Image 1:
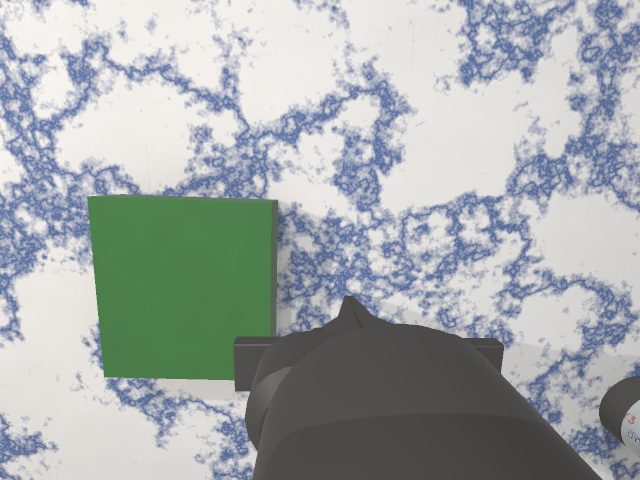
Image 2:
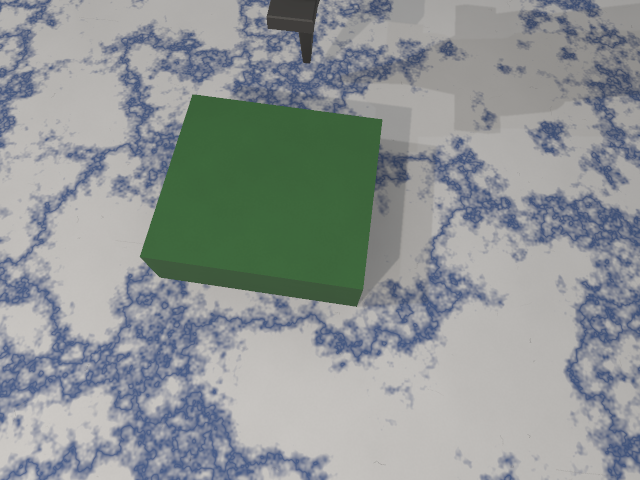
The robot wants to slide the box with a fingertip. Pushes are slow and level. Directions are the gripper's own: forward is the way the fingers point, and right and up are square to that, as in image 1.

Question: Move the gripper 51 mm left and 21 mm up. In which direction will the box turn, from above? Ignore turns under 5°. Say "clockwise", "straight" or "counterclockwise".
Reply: counterclockwise

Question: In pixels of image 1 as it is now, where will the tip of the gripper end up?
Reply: (250, 259)
